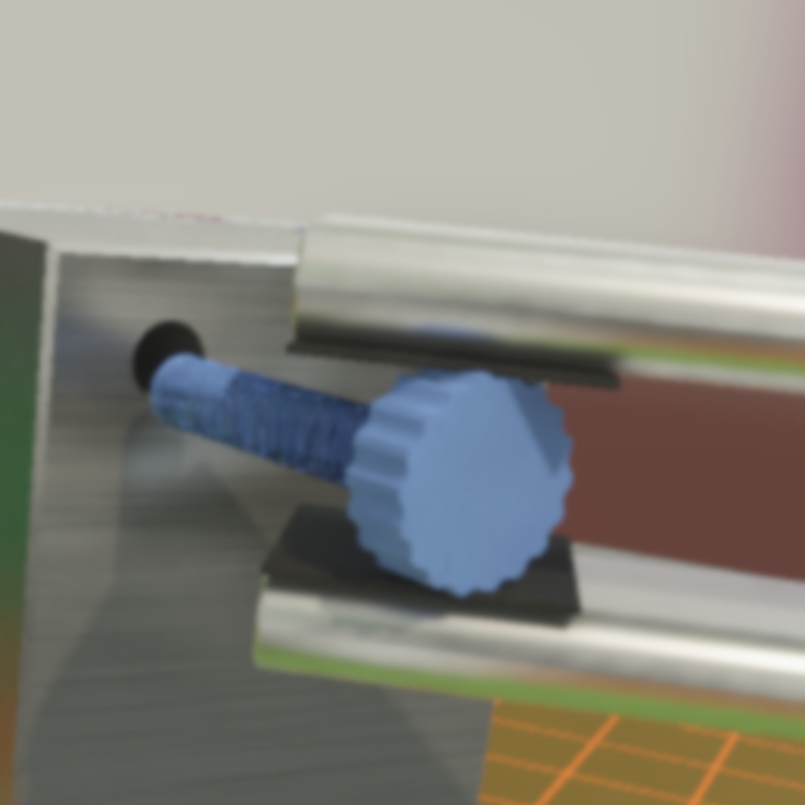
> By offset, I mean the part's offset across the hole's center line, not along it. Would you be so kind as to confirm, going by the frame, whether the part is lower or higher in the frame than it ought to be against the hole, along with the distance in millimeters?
Lower, 1.9 mm
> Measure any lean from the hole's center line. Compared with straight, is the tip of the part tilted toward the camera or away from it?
The tip is tilted 3.5° toward the camera.
